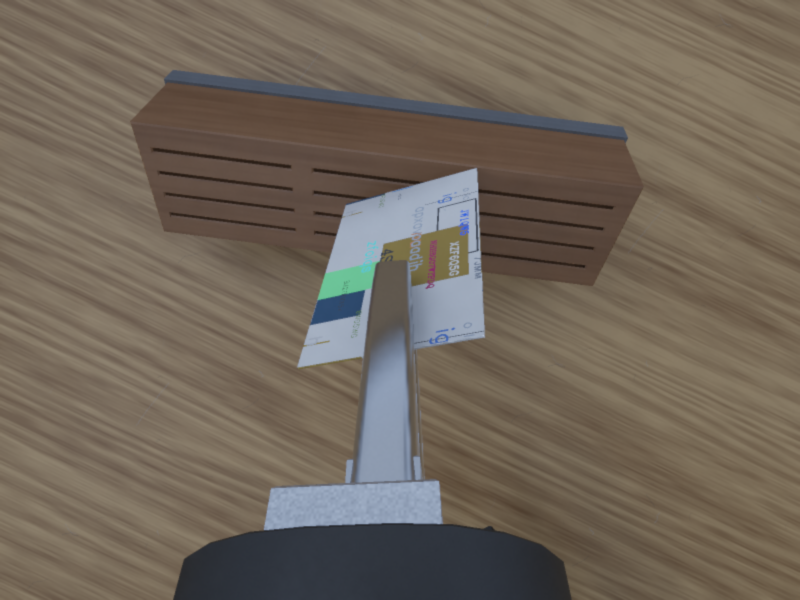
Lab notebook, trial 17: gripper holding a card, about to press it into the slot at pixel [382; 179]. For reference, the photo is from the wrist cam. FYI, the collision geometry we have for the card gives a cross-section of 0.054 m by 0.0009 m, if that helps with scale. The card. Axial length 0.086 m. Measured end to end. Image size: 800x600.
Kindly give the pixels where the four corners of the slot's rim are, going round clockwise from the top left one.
(315,169), (449,186), (449,189), (315,172)
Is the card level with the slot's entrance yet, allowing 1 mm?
Yes
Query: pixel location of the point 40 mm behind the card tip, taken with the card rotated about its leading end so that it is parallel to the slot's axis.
(400,254)
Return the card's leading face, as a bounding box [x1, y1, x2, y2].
[349, 168, 473, 204]
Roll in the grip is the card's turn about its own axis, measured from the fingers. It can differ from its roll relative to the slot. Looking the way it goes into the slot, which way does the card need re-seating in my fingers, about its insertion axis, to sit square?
Clockwise
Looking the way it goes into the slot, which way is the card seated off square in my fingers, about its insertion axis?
Counterclockwise
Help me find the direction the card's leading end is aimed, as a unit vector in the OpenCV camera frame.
[0.09, -0.68, 0.73]
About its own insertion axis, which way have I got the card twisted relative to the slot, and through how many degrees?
Counterclockwise, through 25 degrees.
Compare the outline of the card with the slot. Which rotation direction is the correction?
Clockwise
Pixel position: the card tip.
(409,187)
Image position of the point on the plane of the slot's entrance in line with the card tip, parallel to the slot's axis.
(409,186)
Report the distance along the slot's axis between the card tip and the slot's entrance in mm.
0.6 mm
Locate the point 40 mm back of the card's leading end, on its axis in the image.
(400,249)
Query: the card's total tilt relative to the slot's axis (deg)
3°
